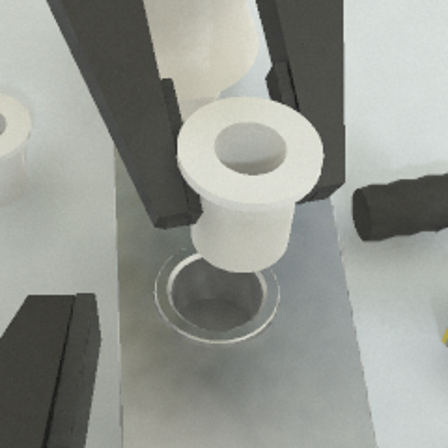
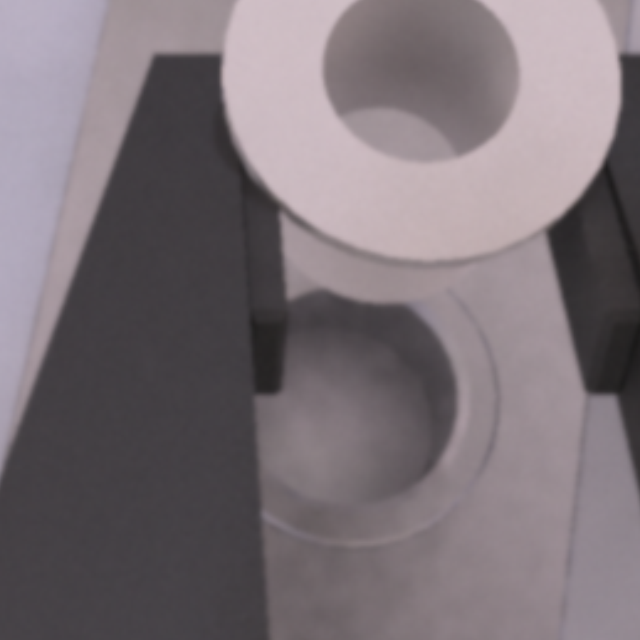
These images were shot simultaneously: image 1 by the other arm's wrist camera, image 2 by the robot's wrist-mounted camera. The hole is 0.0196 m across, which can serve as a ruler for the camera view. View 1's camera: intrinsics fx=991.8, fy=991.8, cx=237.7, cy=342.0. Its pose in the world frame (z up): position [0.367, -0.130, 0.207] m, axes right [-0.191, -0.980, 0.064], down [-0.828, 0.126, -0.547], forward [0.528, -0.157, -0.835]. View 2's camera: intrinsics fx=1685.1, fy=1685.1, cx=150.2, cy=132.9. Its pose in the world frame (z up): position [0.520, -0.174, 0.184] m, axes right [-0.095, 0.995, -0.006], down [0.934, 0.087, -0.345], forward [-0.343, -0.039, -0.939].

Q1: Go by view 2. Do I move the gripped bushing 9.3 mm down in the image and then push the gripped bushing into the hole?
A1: Yes. It's already straight, so go ahead.
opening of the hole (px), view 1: (217, 289)
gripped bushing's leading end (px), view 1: (240, 233)
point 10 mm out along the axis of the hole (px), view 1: (219, 261)
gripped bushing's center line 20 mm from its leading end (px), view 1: (249, 156)
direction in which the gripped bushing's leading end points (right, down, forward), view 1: [-0.08, 0.55, 0.83]
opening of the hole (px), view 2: (348, 391)
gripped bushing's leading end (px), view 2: (381, 184)
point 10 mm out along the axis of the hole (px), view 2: (361, 366)
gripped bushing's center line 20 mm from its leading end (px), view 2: (416, 82)
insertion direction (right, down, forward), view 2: [0.01, 0.35, 0.94]
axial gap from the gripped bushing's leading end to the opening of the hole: 29.6 mm
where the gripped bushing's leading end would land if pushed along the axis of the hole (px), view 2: (341, 289)
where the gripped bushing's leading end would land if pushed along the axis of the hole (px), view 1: (230, 324)
